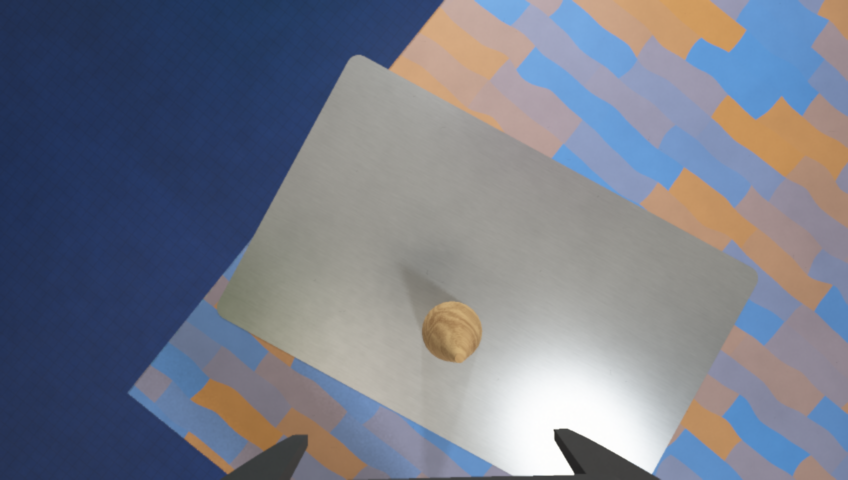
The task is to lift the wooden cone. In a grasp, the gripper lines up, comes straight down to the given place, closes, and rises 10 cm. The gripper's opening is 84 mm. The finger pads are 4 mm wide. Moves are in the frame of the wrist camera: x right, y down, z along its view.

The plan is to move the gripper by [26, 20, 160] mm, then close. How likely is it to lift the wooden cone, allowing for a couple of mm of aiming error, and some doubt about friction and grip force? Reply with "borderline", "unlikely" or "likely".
borderline
